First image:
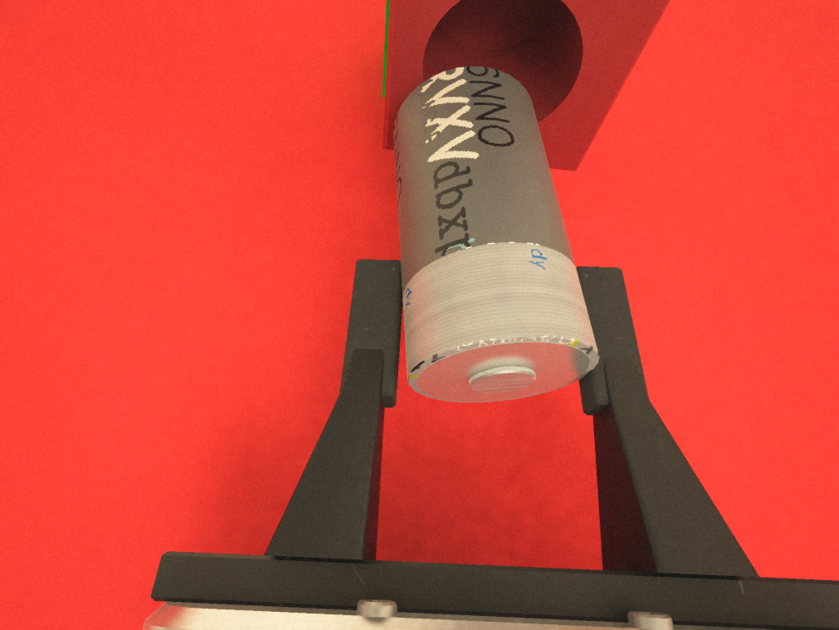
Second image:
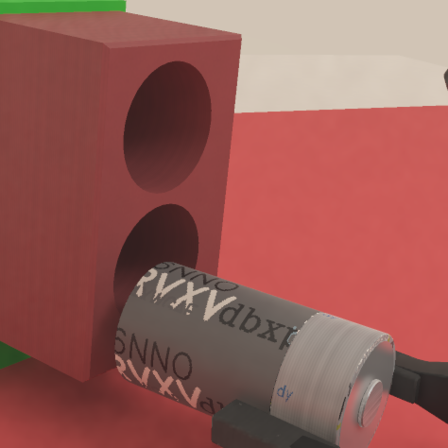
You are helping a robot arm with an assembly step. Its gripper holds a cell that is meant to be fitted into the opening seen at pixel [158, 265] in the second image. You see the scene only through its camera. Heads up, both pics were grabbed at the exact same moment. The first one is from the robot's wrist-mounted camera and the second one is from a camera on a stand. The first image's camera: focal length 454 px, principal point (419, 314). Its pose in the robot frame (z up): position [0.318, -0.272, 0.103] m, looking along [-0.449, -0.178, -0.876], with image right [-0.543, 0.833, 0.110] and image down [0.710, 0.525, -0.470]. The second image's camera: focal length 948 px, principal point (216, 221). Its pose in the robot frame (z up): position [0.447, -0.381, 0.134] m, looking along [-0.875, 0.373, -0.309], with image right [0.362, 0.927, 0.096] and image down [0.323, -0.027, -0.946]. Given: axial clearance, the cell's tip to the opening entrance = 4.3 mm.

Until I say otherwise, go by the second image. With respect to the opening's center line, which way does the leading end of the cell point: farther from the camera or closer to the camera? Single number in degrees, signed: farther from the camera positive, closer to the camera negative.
-6
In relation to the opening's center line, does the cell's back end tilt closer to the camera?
No
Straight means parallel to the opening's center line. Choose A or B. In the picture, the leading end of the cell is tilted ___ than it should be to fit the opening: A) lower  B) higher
A
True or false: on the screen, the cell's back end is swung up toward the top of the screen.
True
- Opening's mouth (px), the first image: (500, 70)
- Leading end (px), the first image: (463, 130)
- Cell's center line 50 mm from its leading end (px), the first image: (492, 320)
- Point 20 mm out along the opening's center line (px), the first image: (505, 134)
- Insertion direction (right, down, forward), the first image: [0.04, -0.88, 0.48]
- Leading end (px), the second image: (152, 322)
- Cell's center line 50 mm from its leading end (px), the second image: (324, 386)
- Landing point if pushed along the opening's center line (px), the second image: (140, 316)
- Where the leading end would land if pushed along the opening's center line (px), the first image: (463, 118)
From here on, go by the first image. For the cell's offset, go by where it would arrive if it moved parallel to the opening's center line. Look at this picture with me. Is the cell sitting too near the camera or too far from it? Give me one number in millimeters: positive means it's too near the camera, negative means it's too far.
-11.1 mm
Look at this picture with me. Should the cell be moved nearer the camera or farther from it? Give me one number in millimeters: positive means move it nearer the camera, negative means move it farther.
+11.1 mm
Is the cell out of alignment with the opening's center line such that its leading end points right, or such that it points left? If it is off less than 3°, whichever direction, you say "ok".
Left
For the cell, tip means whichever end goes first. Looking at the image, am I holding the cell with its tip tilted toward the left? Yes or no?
Yes
